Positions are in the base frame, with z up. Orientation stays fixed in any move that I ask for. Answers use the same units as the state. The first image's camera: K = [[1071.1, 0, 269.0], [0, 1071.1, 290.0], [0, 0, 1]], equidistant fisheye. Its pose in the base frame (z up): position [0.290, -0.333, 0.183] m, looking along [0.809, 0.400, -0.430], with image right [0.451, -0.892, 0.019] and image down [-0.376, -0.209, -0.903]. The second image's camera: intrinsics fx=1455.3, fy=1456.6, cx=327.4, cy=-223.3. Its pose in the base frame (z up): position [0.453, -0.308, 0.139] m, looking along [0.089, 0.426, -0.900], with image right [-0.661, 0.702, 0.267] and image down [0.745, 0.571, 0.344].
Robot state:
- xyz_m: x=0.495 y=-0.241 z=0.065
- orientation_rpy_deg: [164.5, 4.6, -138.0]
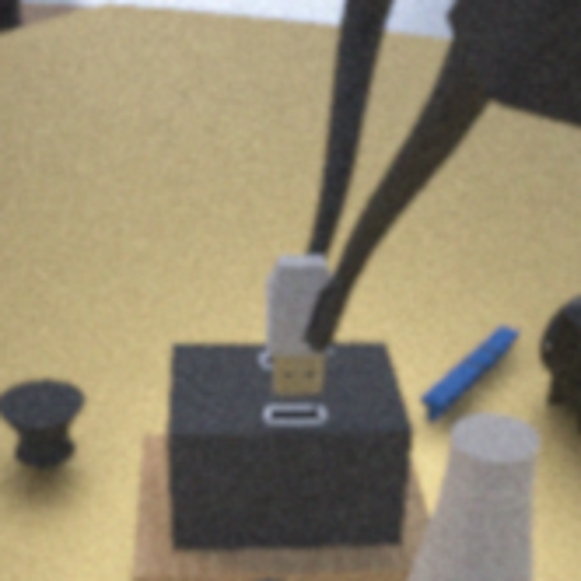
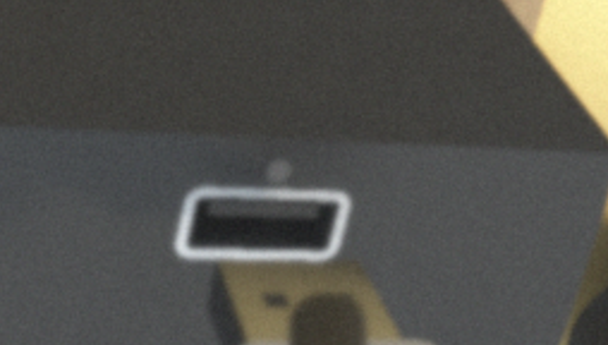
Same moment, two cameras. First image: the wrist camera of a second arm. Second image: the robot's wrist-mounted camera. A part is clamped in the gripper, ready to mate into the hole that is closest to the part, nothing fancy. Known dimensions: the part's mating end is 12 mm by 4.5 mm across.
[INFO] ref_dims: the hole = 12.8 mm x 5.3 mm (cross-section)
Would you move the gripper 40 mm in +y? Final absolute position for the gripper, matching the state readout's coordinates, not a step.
x=0.495 y=-0.201 z=0.065
